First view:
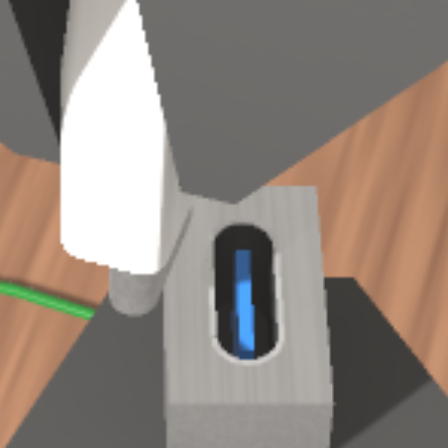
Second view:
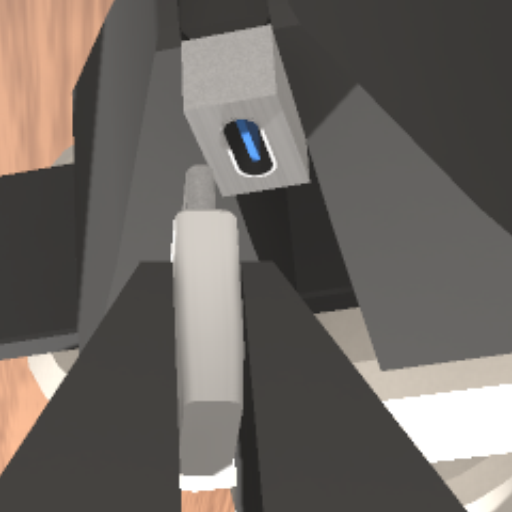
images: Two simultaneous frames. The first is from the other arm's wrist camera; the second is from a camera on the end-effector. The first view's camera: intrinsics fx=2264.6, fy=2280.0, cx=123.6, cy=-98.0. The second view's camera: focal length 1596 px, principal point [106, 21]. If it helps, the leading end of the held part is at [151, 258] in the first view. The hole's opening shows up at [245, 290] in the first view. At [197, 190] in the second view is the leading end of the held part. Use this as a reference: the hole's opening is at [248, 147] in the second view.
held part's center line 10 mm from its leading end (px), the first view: [155, 124]
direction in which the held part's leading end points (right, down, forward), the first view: [-0.01, 0.76, 0.65]
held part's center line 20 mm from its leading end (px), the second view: [206, 385]
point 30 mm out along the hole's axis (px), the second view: [267, 454]
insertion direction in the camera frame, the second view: [0.01, -0.76, 0.65]
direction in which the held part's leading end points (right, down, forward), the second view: [0.00, -0.74, 0.67]
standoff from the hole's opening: 3.4 mm
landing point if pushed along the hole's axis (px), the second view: [196, 160]
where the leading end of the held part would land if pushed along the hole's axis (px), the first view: [150, 297]

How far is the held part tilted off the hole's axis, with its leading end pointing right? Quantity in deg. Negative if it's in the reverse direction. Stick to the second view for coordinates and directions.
0

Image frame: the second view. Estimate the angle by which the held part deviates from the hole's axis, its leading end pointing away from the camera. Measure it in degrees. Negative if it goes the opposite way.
2

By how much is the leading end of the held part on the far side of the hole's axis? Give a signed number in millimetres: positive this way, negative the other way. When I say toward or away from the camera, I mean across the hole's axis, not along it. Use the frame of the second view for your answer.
1.6

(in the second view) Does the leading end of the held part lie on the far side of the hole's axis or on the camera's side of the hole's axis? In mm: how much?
far side, 1.6 mm

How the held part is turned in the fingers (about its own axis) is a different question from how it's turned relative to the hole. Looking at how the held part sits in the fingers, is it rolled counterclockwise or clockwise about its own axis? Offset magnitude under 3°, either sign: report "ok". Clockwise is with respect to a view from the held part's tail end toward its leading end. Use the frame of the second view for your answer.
ok

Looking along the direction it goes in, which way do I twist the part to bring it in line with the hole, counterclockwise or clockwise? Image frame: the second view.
Twist it 19° counterclockwise.

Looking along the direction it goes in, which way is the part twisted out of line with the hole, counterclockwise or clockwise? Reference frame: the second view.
It's twisted 19° clockwise out of line.

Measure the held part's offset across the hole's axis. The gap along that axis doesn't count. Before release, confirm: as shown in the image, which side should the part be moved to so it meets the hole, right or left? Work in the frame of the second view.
Right

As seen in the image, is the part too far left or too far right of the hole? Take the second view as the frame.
Too far left

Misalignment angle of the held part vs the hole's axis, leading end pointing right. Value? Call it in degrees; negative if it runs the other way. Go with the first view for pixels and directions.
-1
